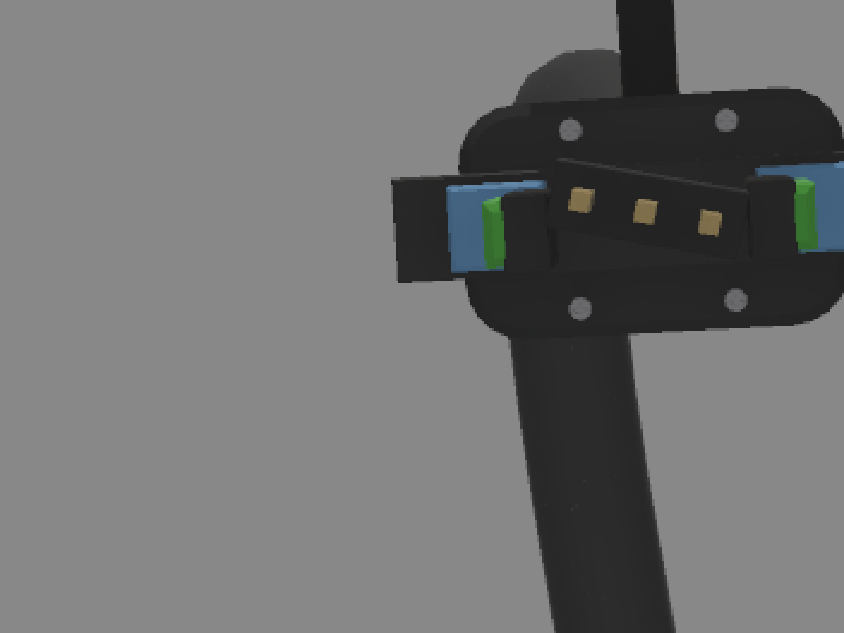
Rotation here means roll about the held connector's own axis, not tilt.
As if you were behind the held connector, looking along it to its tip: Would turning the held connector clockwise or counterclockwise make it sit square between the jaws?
Clockwise
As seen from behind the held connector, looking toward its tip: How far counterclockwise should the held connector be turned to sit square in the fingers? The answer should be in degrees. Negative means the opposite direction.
-13
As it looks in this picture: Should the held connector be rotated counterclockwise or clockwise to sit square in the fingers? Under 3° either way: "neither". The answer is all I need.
Counterclockwise
